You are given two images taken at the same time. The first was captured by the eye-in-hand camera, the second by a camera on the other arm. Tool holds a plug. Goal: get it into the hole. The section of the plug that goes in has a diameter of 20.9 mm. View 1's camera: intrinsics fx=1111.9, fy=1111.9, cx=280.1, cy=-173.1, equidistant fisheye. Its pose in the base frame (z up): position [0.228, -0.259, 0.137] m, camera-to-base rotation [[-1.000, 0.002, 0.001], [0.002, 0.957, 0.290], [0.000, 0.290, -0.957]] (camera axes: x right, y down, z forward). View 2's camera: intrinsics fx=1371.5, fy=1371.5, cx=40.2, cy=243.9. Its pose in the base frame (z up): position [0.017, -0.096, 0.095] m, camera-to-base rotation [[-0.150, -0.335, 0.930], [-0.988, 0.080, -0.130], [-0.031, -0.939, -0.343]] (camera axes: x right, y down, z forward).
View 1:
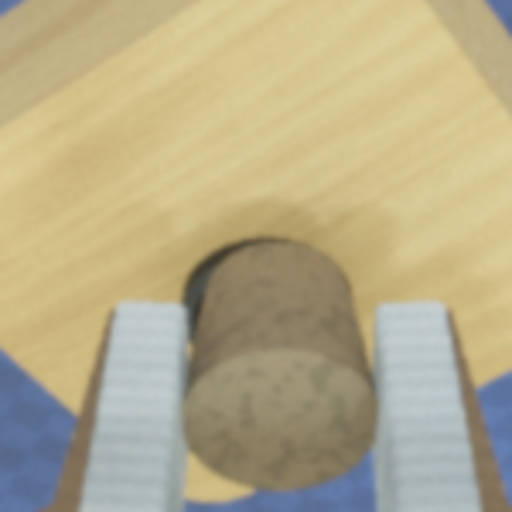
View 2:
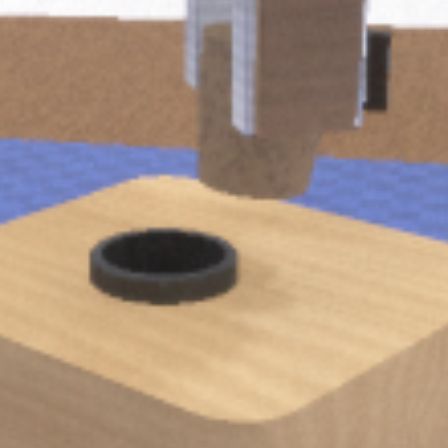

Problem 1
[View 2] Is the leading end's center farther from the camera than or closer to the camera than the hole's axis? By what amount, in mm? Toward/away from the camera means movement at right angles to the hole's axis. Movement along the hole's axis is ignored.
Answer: Farther, 2.4 mm
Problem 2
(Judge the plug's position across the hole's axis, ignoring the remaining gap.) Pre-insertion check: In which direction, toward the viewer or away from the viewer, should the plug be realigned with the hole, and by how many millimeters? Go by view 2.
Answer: Toward the viewer, 2.4 mm
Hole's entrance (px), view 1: (266, 322)
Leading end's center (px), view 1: (277, 299)
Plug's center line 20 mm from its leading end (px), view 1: (280, 397)
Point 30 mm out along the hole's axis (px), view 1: (264, 476)
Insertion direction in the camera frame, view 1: [0.00, -0.29, 0.96]
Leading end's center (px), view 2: (252, 182)
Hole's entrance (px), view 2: (163, 252)
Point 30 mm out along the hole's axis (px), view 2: (163, 78)
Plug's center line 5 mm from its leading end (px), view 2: (256, 153)
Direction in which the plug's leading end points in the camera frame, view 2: [-0.07, 0.94, 0.35]
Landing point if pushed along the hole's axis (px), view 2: (251, 248)
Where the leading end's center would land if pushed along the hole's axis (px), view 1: (277, 244)
